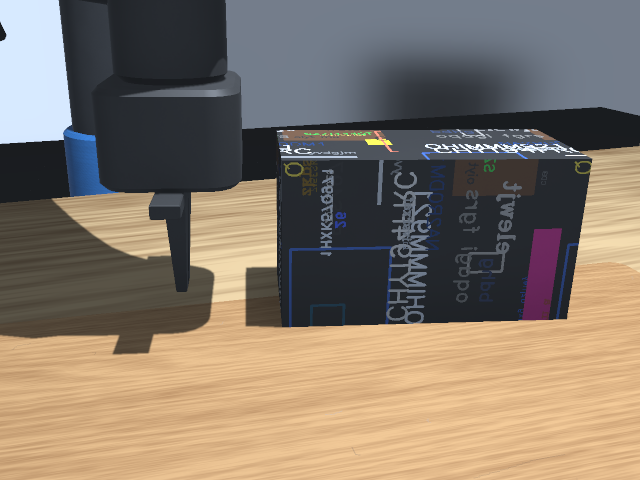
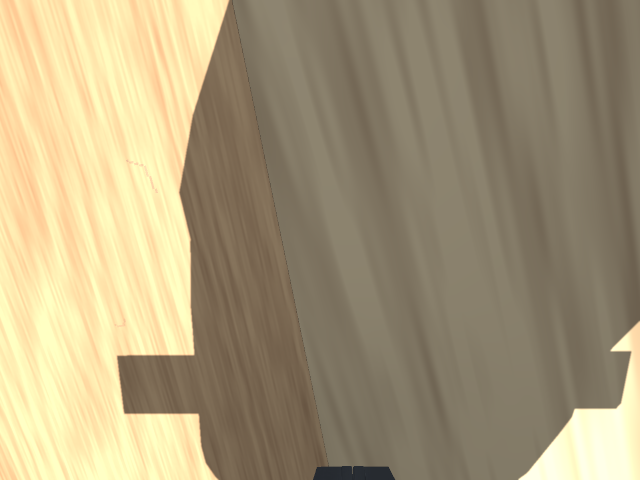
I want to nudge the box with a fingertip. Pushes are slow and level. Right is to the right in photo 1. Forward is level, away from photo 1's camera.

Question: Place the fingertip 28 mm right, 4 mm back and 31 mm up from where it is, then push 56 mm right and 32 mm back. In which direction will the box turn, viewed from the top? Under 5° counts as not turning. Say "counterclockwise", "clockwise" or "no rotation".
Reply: counterclockwise
